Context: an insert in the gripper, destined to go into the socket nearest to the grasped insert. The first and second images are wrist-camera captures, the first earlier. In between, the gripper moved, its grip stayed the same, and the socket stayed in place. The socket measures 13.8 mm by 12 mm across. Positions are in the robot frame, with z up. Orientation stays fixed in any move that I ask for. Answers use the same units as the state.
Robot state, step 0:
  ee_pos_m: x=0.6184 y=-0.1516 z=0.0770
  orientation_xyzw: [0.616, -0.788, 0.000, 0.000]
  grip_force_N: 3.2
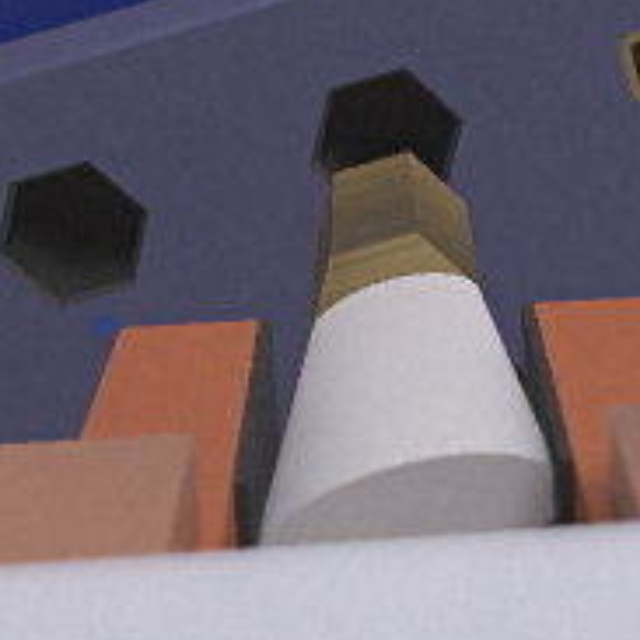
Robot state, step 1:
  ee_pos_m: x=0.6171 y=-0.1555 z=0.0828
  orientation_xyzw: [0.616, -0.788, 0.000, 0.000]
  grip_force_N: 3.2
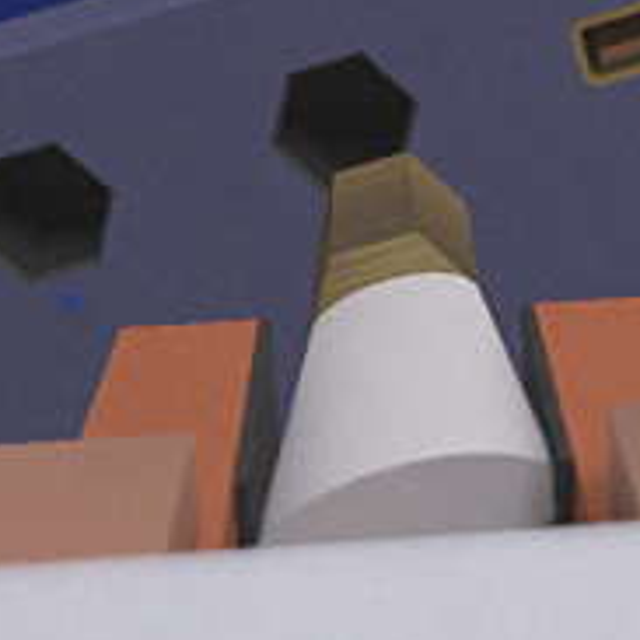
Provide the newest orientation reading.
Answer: [0.616, -0.788, 0.000, 0.000]

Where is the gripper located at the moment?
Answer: x=0.6171 y=-0.1555 z=0.0828

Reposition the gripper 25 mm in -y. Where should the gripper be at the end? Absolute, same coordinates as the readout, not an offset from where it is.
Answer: x=0.6171 y=-0.1805 z=0.0828
